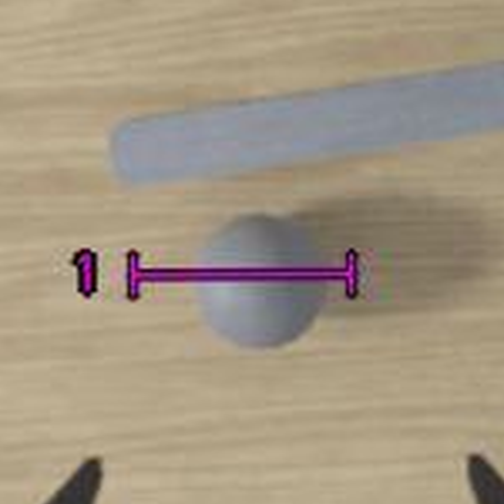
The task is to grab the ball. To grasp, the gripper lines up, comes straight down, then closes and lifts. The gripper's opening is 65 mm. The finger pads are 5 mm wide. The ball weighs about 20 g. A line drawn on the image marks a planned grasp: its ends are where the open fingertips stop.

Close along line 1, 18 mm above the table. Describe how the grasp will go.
It's held firmly, and lifts cleanly.
